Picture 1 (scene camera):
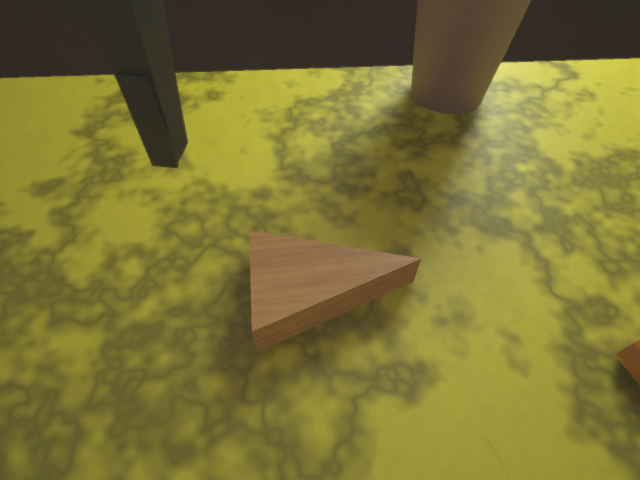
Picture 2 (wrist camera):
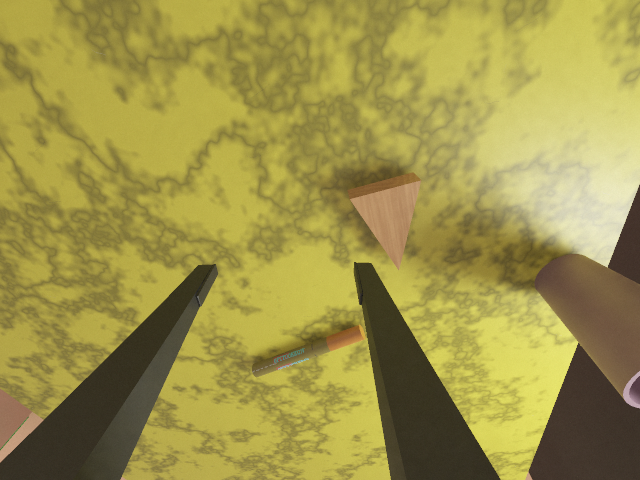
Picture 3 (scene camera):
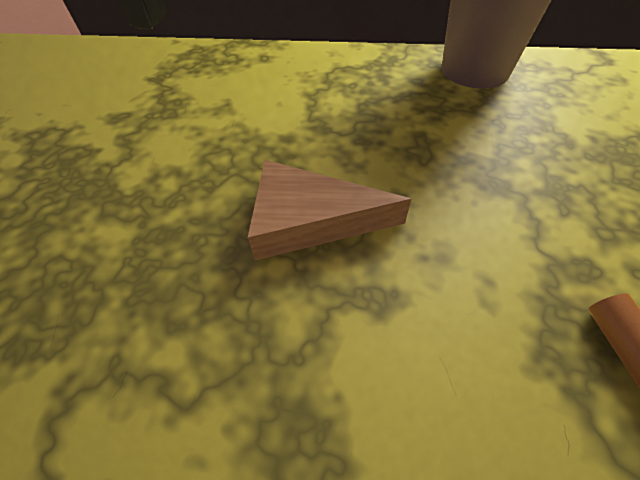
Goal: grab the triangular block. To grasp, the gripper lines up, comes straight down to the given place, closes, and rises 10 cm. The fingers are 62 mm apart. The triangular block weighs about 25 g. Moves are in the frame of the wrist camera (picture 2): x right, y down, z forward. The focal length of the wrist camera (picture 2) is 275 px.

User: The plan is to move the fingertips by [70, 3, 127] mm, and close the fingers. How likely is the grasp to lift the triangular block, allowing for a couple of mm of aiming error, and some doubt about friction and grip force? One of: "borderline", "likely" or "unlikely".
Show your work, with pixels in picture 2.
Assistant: Open fingertips: [344, 257] and [412, 256]
Their height above the table: 6 mm
Way in: clear.
The fingers overlap it by 14 mm from their tips.
Width at the pads: 4 mm
Once gripped, the pads press on it about 20° from head-on.
Weight: about 25 g
Center of mass: [387, 214], 46 mm horizontally from the middle of where it's gripped
The pads can hold that.
Answer: likely
